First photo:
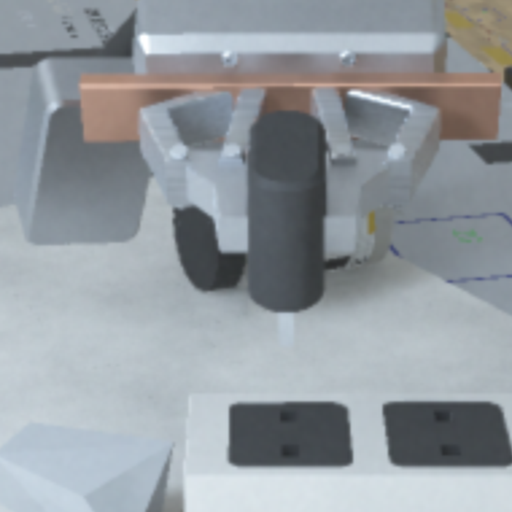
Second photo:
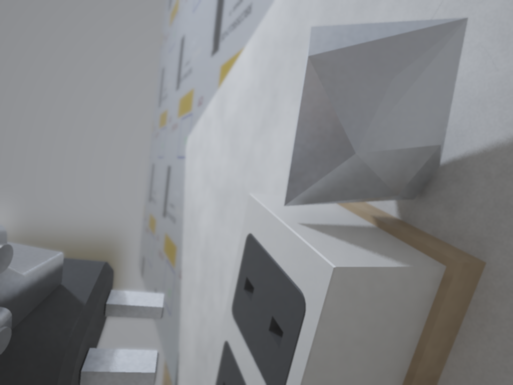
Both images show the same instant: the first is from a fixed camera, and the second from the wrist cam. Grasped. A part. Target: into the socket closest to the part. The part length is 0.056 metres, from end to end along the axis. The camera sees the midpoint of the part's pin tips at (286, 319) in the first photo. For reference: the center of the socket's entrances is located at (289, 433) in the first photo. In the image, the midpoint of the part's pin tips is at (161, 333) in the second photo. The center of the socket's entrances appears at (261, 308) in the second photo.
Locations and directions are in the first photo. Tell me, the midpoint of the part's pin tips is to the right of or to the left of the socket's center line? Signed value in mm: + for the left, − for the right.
+0.8
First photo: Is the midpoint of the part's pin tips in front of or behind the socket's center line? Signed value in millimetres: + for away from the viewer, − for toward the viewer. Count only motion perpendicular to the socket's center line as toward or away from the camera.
+8.8
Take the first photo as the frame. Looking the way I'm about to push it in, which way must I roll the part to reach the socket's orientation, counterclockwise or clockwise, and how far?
Counterclockwise, 2°.
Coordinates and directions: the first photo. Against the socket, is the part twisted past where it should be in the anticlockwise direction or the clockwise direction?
clockwise
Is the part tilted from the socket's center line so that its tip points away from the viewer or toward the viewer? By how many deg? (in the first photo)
away, 11°
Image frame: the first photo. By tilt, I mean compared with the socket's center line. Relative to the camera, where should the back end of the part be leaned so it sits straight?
Away from the camera
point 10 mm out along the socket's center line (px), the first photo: (289, 401)
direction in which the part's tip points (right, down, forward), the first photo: [0.03, 0.85, 0.53]
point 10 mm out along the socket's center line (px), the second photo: (231, 309)
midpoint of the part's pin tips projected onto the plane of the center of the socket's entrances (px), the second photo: (272, 324)
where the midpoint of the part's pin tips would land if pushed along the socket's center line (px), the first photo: (286, 420)
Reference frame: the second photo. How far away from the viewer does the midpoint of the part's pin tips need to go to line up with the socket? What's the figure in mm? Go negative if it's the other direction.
+7.3
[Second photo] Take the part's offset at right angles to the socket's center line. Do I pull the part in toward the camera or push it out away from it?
Push it out away from the camera, 7.3 mm.
